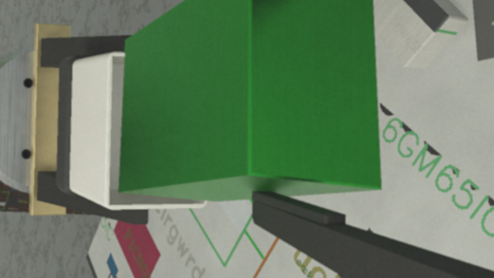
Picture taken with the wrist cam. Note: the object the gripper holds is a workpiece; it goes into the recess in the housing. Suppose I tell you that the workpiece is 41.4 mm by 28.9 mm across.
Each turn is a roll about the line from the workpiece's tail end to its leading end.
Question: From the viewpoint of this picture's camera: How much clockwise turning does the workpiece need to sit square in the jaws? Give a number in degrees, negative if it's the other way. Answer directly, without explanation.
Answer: -6
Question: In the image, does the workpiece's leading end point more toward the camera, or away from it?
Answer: away
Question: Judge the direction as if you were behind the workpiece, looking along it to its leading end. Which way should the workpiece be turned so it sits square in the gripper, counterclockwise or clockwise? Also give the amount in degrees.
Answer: 6 deg counterclockwise
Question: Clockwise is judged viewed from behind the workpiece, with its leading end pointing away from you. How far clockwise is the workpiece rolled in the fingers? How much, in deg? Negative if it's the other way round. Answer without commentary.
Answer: 6
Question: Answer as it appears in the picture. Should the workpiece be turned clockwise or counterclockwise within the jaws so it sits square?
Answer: counterclockwise
